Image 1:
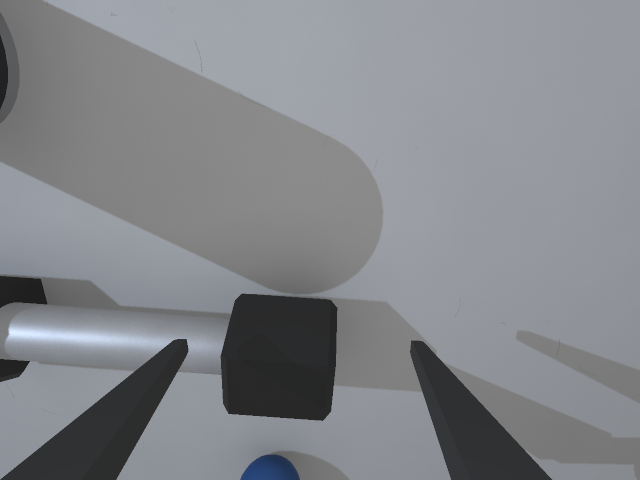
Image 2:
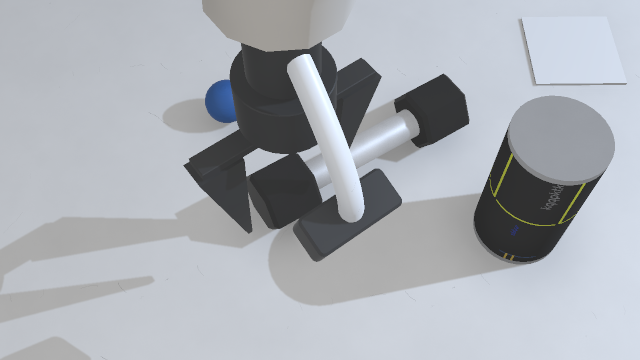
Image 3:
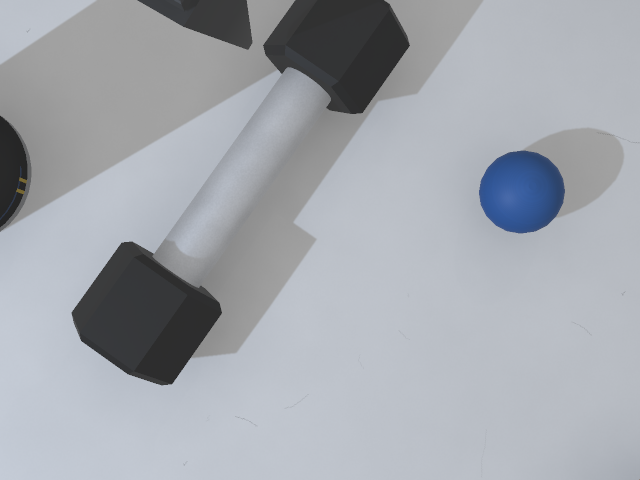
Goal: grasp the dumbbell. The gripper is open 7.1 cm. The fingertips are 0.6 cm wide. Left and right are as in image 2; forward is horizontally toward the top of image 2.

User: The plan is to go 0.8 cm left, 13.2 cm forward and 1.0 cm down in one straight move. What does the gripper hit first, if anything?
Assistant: Nothing
